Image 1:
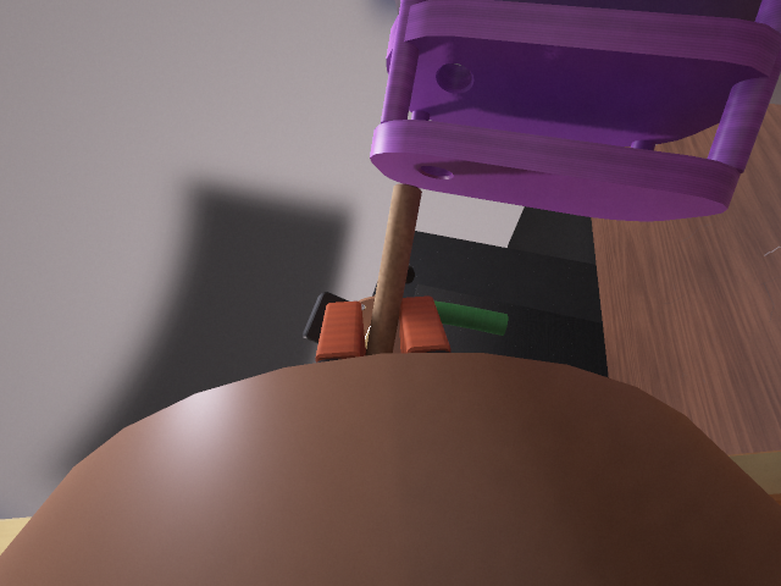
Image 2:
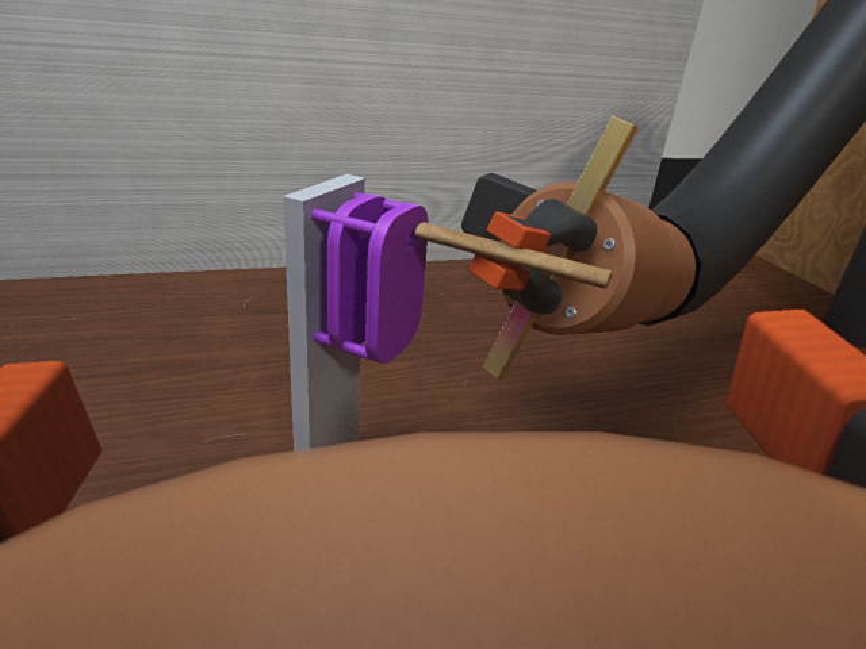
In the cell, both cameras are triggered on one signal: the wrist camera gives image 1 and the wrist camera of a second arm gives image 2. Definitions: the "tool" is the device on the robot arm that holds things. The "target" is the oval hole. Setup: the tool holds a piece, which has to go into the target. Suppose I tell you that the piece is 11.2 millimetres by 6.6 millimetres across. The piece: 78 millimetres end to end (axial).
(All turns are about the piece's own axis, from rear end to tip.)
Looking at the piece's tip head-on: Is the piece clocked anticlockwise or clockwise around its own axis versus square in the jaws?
Clockwise
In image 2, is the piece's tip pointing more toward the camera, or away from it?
Away
